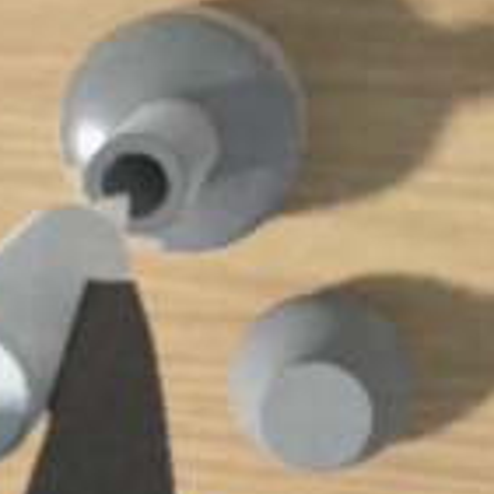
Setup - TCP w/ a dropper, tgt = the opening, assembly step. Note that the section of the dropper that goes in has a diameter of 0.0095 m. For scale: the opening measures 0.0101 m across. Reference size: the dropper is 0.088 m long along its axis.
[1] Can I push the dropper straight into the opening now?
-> Yes. It's lined up and straight, so slide it straight in.

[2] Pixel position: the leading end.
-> [123, 200]

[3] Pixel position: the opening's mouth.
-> [135, 185]

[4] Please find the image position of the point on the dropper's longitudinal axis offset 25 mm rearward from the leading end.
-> [90, 238]

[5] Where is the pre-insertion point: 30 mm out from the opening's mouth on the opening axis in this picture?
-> [97, 228]

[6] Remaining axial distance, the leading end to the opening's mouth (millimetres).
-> Can't tell exactly when looking along the axis: probably 7 to 31 mm. A look from the side would settle it.

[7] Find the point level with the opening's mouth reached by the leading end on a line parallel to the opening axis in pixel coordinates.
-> [135, 187]
